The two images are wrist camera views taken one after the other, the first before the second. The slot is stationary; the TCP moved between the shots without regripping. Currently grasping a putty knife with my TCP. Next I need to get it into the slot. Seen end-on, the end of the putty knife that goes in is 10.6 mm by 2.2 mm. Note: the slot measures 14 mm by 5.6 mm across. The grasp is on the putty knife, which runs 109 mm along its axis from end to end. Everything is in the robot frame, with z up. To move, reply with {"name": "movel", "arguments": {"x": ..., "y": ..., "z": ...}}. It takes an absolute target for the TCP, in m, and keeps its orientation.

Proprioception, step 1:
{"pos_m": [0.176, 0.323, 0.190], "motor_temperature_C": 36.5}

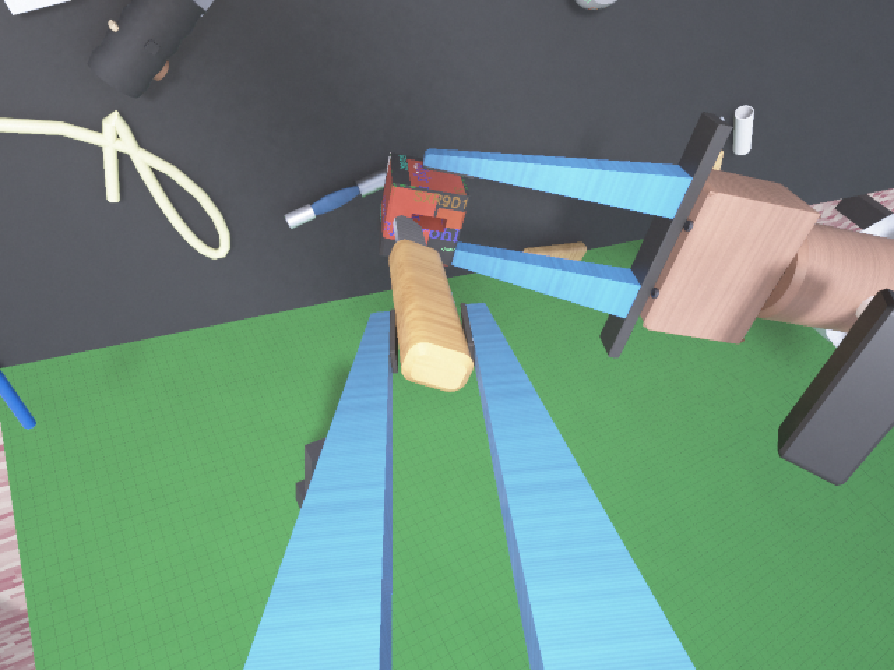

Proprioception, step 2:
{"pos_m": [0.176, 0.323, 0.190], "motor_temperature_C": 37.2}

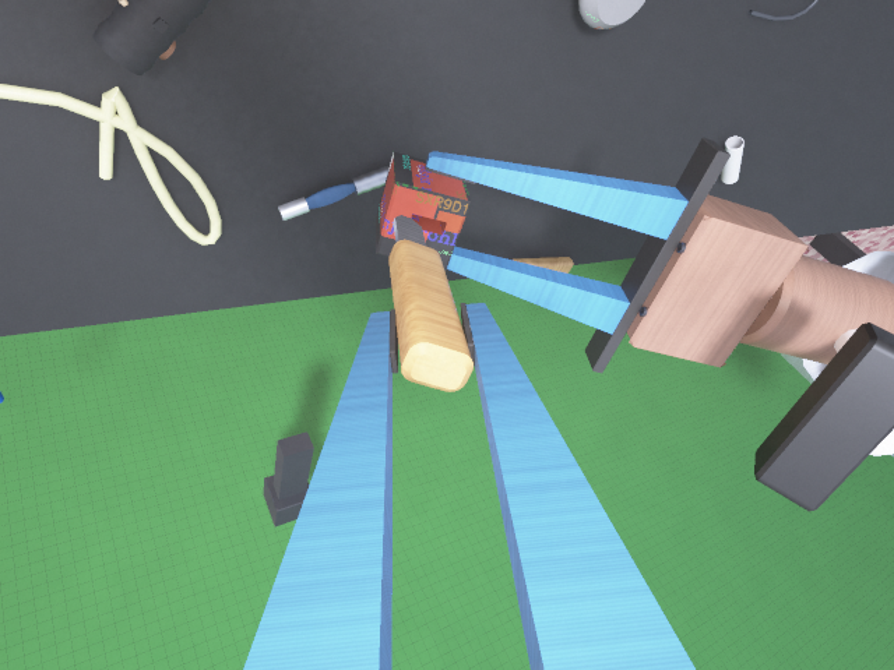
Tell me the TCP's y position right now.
0.323 m
